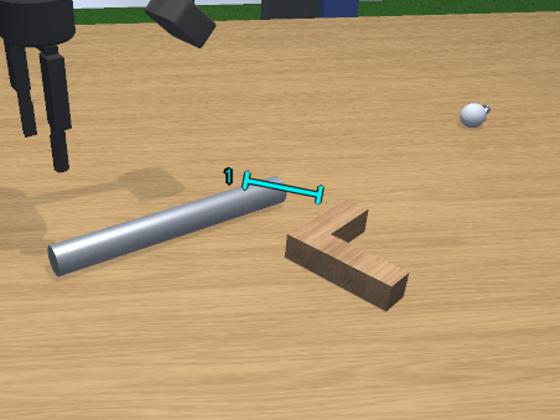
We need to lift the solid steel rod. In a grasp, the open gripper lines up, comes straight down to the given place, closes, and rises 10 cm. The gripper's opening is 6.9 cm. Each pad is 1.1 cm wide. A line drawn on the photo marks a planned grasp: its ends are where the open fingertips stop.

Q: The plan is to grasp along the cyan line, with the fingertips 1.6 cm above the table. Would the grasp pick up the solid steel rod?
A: No.
